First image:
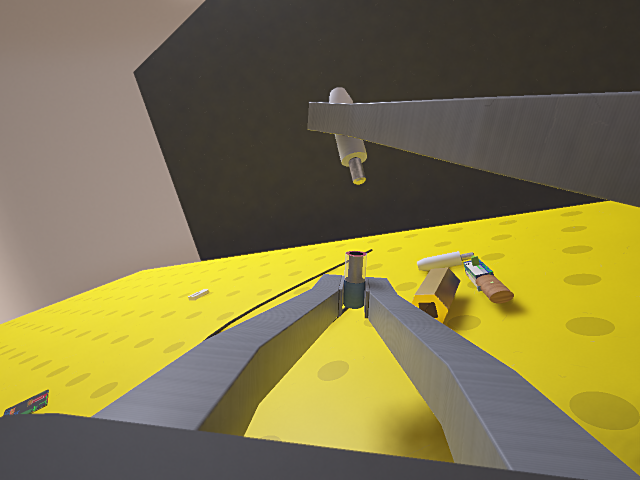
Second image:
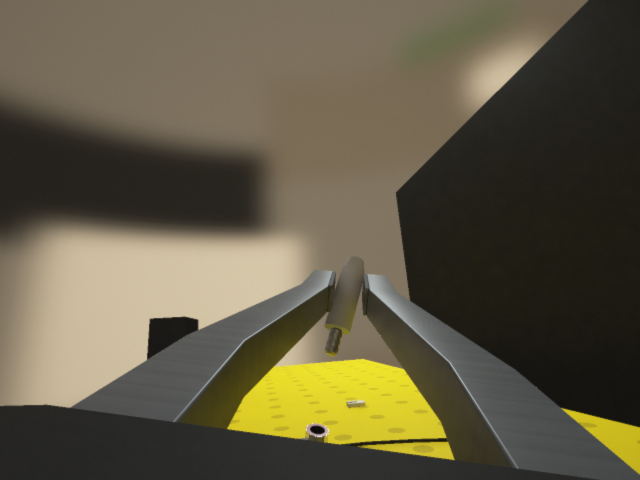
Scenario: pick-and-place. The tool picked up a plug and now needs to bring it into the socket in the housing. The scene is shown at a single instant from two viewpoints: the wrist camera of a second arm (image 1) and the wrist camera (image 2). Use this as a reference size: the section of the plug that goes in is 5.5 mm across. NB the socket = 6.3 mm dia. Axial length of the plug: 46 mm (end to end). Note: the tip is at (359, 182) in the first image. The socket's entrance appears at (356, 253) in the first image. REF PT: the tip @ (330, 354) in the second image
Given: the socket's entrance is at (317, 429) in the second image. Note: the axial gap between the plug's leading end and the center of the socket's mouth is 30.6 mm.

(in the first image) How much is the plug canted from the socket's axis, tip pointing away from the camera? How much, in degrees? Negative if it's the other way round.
-29
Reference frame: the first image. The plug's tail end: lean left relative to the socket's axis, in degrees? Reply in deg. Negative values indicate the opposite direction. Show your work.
Tip at (359, 182)
30 mm back along its center line: (345, 122)
If it were straight, that would be at (364, 106)
The difference has a component of 19.1 px left
At about 2.37 px/mm, that's 19.1 / 2.37 = 8.1 mm
Its tail end leans asin(8.1 / 30) = 16° that way, so its tip points right
So: 16
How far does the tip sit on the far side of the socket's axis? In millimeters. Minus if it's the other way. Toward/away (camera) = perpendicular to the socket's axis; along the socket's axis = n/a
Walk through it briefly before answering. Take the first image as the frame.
The first image: tip at (359, 182), socket at (356, 253)
The second image: tip at (330, 354), socket at (317, 429)
Let g be the gap along the axis, d the offset away from the first image's camera, and s the offset to the right in the first image
s ≈ -0.1 mm
In the first image it looks 30.1 mm out along the axis: 0.96 g + 0.27 d = 30.1
In the second image it looks 1.6 mm across the axis (right is positive): 0.75 d + 0.66 s = 1.6
Solving: g = 30.7 mm, d = 2.2 mm
So: 2.2
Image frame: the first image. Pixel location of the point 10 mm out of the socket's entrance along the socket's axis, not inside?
(357, 231)
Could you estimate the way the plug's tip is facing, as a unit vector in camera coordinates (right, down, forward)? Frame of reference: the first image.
[0.19, 0.94, -0.28]
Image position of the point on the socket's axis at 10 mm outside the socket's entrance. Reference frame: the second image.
(320, 405)
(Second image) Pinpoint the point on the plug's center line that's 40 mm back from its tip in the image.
(353, 271)
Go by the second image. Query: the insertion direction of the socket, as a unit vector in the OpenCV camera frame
[-0.11, 0.99, 0.00]
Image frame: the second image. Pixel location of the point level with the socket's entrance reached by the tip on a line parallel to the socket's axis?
(321, 428)
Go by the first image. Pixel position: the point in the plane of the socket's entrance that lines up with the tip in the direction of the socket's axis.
(356, 252)
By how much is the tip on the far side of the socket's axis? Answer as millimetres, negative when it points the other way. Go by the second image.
1.6
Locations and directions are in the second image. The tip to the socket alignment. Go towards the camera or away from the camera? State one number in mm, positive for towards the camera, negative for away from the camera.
1.6
